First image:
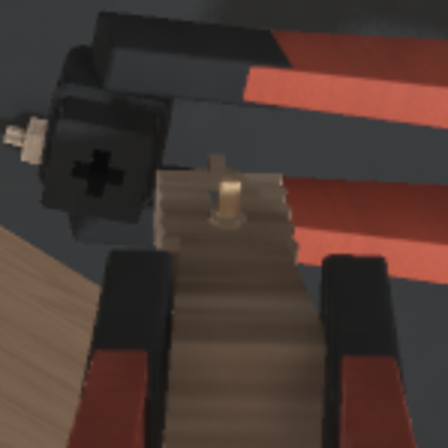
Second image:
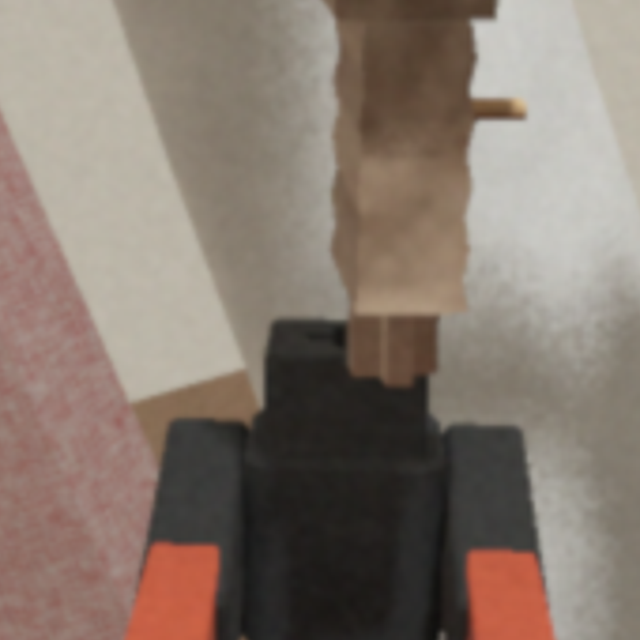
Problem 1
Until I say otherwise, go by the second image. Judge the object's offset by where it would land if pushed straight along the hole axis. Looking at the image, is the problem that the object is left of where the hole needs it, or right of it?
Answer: It's right of it.
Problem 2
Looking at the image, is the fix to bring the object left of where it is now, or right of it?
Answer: The fix is to bring it left.
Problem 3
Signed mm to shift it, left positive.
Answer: 3.6 mm
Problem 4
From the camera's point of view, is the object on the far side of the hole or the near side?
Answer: The near side
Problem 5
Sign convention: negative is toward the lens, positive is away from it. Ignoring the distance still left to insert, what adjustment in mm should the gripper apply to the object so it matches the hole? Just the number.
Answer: 14.6
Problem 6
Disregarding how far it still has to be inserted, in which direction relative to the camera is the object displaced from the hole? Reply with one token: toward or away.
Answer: toward
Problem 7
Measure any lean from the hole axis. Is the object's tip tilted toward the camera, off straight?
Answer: No.
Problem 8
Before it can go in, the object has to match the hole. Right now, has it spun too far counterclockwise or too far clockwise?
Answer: counterclockwise
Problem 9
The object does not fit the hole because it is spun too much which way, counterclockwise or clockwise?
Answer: counterclockwise
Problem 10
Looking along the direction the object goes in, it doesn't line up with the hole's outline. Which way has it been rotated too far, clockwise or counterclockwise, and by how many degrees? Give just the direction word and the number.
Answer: counterclockwise 7
